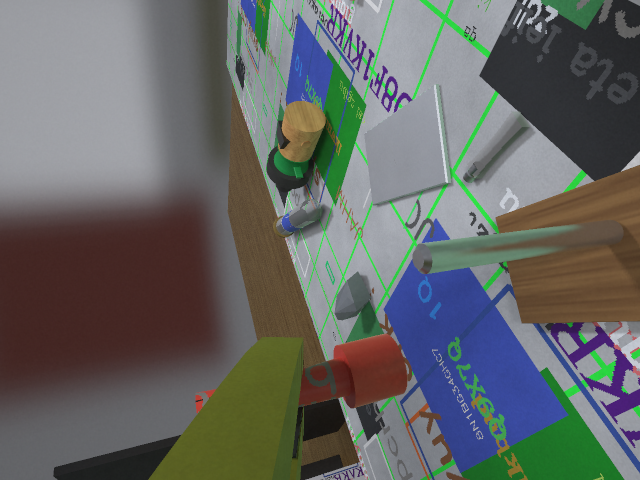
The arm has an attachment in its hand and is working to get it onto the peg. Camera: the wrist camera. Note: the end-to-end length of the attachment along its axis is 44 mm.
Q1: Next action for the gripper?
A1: Tilt the attachment's rear end 5° nearer to the camera, pivoting on its leading end. Shift the attachment 20.8 mm toward the top of the picture and 18.5 mm nearer to the camera. Then slide it straight on.

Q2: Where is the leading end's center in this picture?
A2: (393, 363)

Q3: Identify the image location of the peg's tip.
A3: (417, 259)

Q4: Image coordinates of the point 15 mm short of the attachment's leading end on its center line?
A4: (333, 378)

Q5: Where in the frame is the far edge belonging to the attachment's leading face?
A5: (382, 362)

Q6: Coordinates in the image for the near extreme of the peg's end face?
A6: (423, 257)

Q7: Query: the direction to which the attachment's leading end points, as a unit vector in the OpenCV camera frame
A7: [0.95, -0.15, 0.27]

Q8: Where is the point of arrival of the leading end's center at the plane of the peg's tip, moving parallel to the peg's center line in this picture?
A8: (397, 362)

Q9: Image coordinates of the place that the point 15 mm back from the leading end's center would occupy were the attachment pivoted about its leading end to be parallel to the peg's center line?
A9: (334, 377)
